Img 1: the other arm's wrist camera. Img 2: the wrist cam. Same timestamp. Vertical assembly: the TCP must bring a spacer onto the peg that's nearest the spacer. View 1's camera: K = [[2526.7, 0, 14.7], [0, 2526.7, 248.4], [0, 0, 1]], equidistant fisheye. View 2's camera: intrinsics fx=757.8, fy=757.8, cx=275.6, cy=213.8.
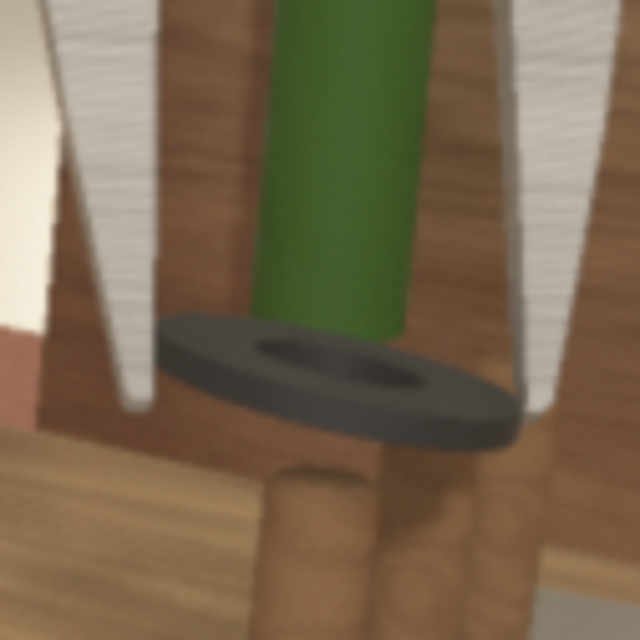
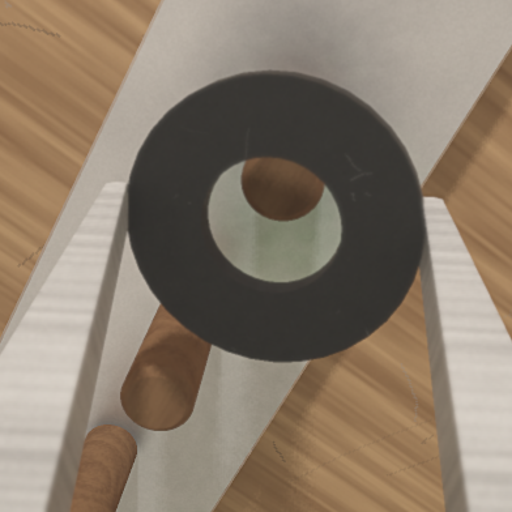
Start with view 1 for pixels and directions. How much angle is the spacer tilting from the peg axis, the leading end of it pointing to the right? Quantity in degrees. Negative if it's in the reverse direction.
-7

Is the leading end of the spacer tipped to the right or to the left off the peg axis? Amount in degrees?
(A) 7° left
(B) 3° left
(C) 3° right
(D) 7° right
A

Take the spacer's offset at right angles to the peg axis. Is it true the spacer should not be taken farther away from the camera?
Yes

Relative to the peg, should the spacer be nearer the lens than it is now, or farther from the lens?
Nearer

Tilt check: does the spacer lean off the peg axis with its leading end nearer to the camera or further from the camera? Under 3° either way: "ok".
ok
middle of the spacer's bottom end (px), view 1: [333, 396]
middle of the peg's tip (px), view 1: [323, 477]
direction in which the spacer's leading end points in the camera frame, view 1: [-0.21, 0.97, 0.15]
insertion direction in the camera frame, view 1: [-0.08, 0.99, 0.15]
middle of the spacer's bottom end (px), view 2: [275, 218]
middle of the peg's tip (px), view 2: [282, 184]
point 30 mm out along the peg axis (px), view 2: [272, 244]
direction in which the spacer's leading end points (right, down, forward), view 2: [0.18, -0.31, 0.93]
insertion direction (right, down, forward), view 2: [0.06, -0.32, 0.95]
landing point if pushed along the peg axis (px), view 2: [278, 200]
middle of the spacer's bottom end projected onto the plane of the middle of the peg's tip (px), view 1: [324, 472]

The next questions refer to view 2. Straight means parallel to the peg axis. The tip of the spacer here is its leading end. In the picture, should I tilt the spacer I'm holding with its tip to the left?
Yes

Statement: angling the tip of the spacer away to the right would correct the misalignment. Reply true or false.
false
